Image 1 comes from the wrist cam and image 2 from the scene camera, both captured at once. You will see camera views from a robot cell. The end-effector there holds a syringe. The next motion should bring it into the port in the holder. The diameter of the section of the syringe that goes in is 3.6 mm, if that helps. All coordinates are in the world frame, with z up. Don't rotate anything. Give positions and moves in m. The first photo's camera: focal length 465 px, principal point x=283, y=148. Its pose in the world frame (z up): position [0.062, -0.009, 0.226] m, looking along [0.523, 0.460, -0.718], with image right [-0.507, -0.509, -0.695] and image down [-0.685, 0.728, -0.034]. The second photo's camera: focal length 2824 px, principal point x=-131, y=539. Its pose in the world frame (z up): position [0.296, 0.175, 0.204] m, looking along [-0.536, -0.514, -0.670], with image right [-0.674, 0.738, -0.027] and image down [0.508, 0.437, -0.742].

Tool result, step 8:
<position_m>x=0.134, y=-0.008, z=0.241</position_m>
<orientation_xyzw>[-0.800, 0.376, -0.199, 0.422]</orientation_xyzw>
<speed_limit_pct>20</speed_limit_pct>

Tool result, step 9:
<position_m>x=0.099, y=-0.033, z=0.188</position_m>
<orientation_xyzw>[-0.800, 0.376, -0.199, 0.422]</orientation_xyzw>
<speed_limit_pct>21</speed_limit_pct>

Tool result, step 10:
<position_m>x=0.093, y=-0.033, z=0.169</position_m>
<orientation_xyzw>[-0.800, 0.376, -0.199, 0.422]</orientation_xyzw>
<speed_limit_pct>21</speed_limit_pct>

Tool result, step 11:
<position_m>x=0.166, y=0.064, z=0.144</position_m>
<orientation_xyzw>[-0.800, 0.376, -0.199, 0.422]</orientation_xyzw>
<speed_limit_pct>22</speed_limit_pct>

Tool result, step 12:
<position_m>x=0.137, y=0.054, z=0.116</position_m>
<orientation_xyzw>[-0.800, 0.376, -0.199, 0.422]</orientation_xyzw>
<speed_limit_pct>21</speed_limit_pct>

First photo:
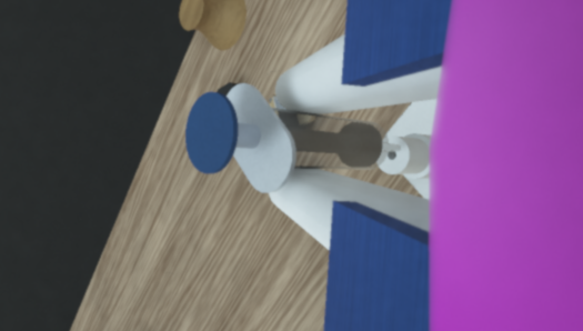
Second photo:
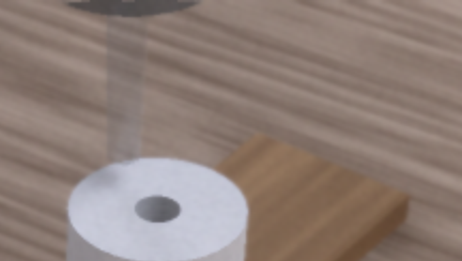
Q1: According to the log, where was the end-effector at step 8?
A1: x=0.134, y=-0.008, z=0.241

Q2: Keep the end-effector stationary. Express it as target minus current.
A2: x=0.000, y=0.000, z=0.000

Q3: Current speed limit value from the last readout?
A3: 21%

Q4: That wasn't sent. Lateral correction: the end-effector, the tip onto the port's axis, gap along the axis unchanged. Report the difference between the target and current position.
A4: x=0.001, y=0.005, z=0.000
